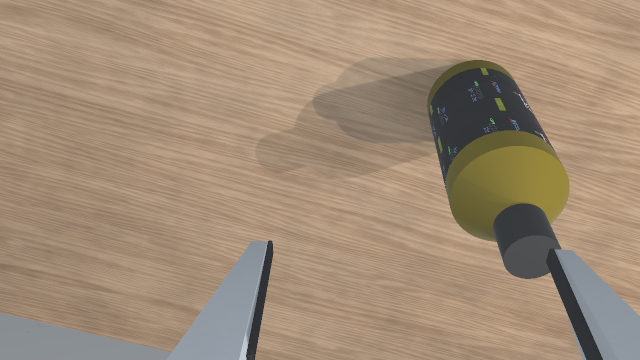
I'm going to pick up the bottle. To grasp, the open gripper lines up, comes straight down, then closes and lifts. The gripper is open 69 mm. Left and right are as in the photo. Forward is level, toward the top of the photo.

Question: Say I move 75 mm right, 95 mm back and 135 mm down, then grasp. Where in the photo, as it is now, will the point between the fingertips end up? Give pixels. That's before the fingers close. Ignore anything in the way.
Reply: (515, 229)

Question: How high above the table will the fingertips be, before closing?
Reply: 149 mm

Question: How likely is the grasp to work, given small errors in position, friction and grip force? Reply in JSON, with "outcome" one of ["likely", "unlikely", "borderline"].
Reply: {"outcome": "likely"}

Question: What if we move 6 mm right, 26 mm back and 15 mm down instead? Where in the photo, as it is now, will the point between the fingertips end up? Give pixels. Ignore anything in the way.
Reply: (417, 287)

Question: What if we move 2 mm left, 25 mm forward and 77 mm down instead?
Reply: (389, 46)
